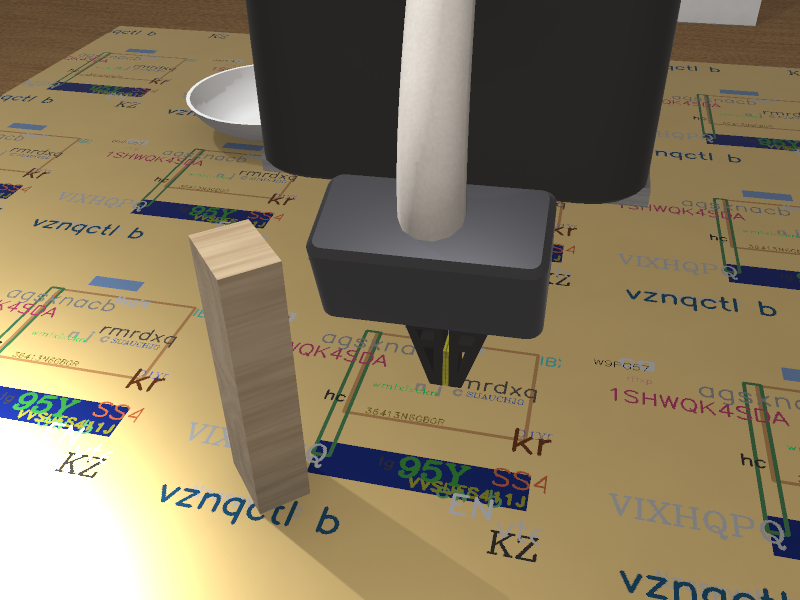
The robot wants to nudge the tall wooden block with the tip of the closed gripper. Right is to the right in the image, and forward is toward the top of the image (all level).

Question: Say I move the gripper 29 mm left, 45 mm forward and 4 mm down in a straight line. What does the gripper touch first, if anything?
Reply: Nothing
